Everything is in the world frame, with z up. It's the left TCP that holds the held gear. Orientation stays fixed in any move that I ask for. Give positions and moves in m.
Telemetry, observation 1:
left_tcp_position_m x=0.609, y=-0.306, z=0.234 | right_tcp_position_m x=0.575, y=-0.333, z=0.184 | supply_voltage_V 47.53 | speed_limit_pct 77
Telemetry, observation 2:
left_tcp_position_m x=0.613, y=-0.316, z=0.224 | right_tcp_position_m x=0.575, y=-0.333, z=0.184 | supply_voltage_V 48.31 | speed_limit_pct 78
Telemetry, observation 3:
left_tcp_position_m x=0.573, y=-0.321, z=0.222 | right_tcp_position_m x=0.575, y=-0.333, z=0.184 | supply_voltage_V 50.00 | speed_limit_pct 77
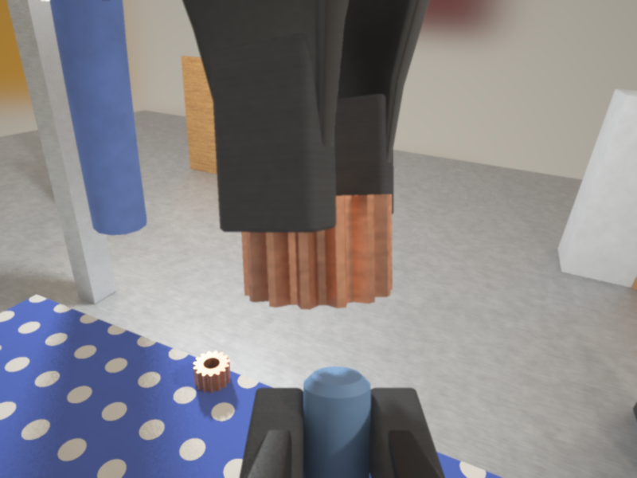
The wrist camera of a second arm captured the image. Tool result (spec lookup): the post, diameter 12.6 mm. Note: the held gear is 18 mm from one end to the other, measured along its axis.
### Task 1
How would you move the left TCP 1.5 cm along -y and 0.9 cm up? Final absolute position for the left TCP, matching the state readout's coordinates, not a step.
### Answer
x=0.573, y=-0.336, z=0.231
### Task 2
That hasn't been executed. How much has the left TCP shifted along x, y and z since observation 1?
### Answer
x=-0.036, y=-0.015, z=-0.012
